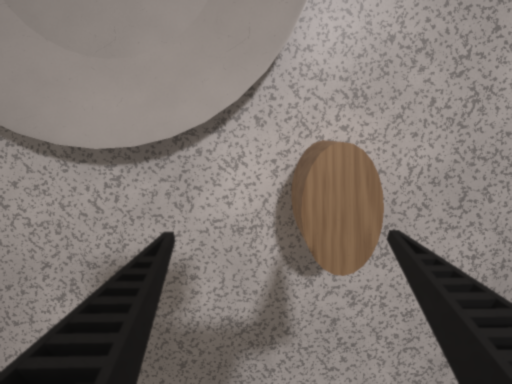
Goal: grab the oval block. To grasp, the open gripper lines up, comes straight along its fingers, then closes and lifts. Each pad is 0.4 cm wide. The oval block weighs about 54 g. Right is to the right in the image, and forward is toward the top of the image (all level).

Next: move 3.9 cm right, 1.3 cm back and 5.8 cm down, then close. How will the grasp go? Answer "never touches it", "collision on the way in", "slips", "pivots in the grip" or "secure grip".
secure grip
